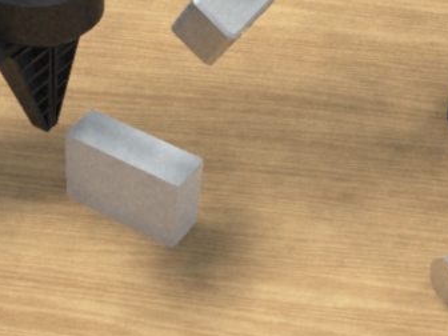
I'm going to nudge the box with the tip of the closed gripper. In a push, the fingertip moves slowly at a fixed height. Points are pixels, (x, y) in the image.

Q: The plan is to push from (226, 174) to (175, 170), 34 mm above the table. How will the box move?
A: It slides, and turns clockwise by about 5° (seen from above).
